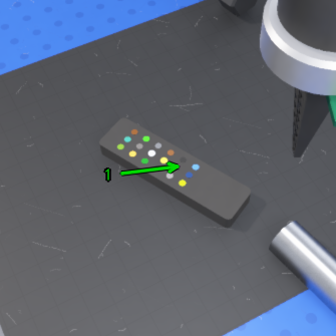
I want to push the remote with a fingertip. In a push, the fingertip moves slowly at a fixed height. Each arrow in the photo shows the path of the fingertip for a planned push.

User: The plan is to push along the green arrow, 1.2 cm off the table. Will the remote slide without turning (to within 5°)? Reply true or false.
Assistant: false
